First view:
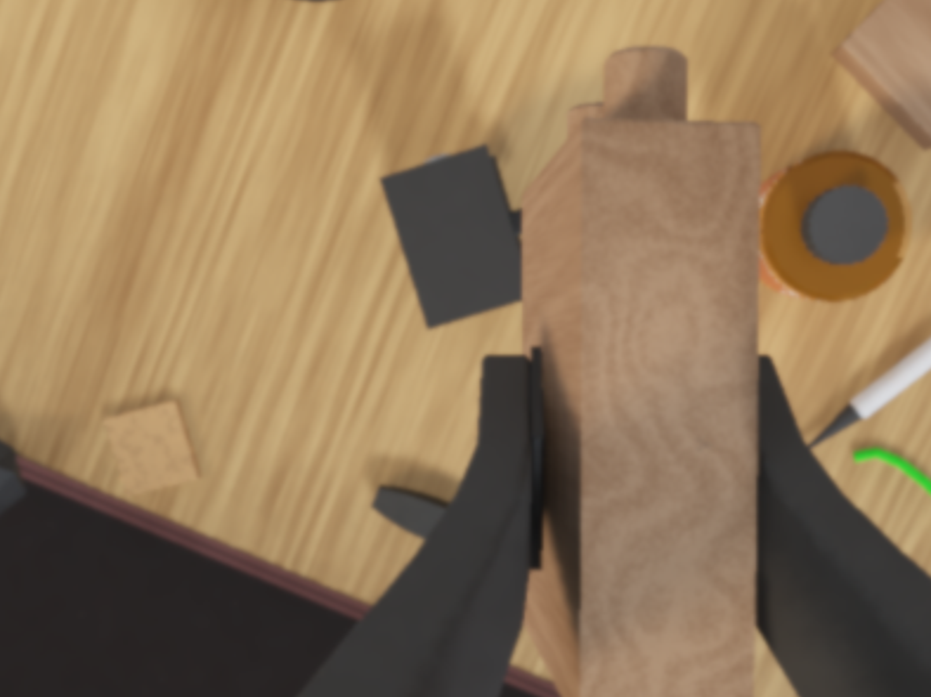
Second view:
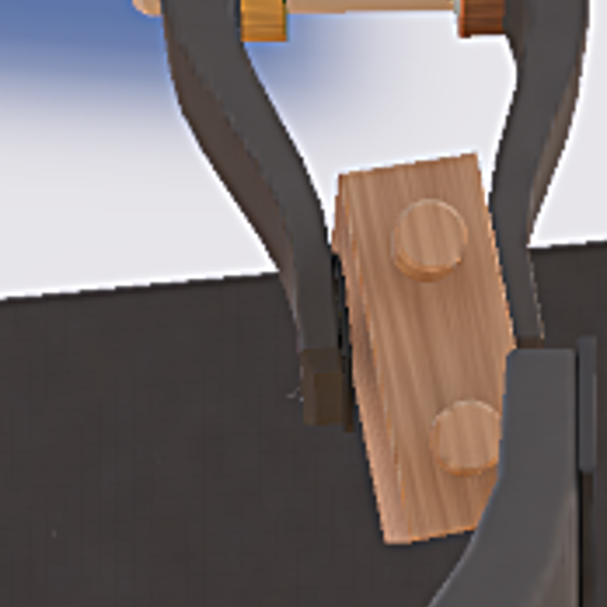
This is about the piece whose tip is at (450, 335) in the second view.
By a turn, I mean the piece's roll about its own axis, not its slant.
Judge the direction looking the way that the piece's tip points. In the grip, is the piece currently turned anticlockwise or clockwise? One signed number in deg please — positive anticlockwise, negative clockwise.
-7
